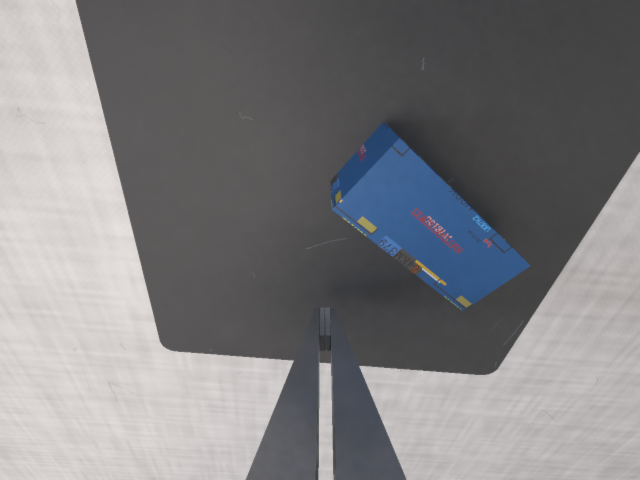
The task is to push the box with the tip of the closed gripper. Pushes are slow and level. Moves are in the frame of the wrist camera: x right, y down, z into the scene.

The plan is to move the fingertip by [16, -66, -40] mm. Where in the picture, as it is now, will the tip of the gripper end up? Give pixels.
[376, 145]

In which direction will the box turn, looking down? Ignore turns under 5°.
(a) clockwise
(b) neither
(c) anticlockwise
a
